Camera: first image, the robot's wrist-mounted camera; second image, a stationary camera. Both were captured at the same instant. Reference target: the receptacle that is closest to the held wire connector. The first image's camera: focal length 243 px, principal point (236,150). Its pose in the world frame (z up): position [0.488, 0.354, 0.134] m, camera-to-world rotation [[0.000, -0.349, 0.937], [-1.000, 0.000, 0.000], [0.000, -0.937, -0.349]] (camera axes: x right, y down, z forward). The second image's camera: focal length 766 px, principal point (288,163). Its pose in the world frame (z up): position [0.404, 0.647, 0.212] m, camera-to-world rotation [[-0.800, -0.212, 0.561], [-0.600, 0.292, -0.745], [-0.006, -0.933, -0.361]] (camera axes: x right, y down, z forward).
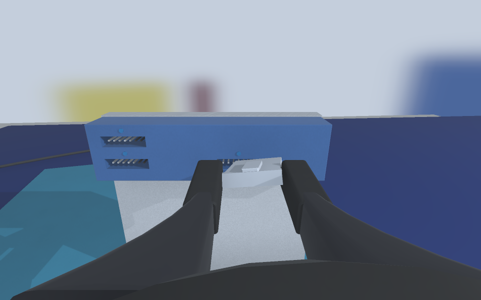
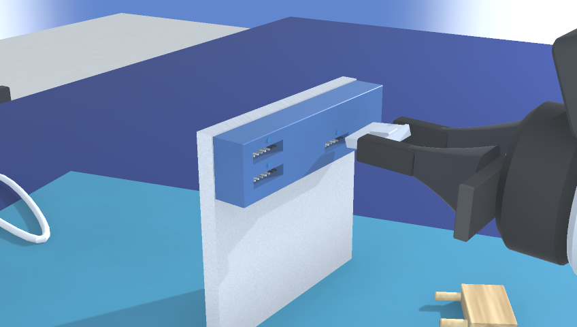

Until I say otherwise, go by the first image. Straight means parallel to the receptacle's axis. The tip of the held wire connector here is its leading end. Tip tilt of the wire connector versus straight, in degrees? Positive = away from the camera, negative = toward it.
+11°
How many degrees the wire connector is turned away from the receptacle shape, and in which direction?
9° counterclockwise
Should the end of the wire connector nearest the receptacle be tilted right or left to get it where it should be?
left
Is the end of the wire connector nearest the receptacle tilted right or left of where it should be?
right
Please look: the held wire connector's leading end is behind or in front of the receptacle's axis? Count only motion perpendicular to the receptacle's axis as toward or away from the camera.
in front
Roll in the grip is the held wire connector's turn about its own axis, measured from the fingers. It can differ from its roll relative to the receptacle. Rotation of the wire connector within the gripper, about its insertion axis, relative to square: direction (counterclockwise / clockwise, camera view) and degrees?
counterclockwise, 8°
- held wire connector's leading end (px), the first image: (258,164)
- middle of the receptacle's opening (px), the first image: (238,164)
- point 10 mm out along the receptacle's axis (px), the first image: (238,173)
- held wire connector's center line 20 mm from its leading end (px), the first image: (252,177)
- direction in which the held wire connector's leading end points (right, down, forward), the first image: [0.21, -0.18, 0.96]
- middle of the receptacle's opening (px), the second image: (337,142)
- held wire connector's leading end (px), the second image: (359,134)
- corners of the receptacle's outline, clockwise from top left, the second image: (325,143), (348,131), (348,141), (325,153)
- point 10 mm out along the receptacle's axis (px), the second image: (354,146)
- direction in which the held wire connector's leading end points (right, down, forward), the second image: [-0.64, -0.11, 0.76]
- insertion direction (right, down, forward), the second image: [-0.80, -0.21, 0.56]
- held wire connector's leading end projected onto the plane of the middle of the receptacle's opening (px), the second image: (347,131)
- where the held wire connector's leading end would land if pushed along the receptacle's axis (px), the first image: (257,158)
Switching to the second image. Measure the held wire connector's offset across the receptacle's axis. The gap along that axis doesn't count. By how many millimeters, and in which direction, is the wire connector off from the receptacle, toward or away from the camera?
7.0 mm away from the camera
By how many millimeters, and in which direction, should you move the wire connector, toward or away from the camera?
7.0 mm toward the camera
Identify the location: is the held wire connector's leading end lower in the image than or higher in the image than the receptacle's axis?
higher
